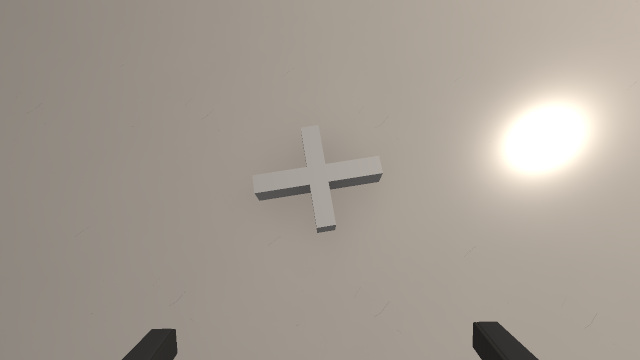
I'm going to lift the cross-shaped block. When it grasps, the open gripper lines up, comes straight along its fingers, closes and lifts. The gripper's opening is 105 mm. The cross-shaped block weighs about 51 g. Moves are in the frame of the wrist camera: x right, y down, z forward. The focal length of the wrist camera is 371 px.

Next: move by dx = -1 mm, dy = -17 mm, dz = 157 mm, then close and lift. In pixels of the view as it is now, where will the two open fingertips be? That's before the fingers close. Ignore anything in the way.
(253, 231) and (388, 228)

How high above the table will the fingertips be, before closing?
8 mm

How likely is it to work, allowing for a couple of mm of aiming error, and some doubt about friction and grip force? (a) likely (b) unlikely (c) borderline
a

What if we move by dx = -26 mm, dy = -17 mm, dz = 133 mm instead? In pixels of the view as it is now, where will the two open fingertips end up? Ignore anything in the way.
(212, 236) and (360, 233)

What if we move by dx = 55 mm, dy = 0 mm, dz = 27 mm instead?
(329, 313) and (574, 307)

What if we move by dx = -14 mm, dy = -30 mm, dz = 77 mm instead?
(205, 228) and (392, 224)

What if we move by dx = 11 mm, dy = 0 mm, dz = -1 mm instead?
(208, 342) and (506, 335)

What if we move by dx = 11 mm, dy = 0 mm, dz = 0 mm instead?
(207, 340) and (502, 334)

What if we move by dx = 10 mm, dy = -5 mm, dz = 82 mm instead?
(248, 269) and (430, 265)
